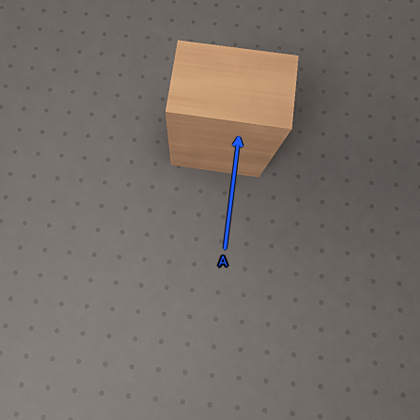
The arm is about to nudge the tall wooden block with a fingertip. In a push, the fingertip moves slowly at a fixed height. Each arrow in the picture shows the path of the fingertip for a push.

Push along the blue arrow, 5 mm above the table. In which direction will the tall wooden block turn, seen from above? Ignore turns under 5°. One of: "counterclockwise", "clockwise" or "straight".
counterclockwise
